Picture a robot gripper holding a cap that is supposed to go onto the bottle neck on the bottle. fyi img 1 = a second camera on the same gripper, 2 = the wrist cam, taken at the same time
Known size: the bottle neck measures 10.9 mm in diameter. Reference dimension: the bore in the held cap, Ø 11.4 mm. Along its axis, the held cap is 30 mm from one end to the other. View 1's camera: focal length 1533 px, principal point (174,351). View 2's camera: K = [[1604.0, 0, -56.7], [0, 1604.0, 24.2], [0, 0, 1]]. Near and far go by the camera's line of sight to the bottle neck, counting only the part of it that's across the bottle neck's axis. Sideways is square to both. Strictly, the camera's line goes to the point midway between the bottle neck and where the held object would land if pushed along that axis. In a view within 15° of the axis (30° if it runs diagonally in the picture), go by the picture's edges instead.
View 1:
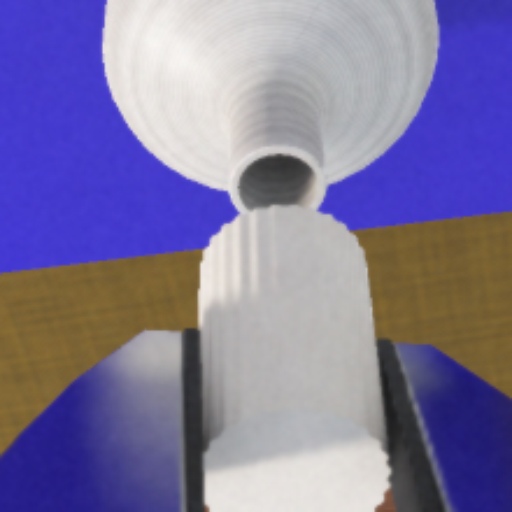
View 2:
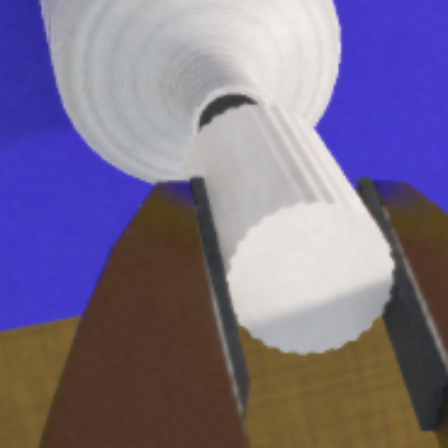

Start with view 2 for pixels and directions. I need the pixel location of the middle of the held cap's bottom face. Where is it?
(254,170)
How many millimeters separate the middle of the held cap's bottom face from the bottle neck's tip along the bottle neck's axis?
15.4 mm
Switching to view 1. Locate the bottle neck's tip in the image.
(278,187)
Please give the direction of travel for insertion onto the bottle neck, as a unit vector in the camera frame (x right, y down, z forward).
[0.02, -0.65, 0.76]
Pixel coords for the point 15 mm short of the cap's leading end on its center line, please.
(287,368)
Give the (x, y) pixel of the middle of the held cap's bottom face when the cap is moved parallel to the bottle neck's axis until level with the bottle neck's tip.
(278,187)
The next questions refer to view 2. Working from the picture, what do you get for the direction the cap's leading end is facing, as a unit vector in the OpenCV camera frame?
[-0.01, -0.29, 0.96]
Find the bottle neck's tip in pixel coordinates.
(232,126)
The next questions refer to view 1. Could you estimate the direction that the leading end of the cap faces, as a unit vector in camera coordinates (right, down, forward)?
[0.02, -0.65, 0.76]
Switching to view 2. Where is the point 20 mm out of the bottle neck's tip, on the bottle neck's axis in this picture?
(261,185)
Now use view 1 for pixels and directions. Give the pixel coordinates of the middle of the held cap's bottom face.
(283,272)
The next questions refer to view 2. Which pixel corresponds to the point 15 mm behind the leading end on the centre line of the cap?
(280,220)
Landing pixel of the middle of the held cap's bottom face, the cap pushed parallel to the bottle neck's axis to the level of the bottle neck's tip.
(232,126)
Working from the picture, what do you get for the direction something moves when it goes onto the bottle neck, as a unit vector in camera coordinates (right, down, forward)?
[0.00, -0.29, 0.96]
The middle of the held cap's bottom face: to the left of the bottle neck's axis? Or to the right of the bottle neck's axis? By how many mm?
0.0 mm
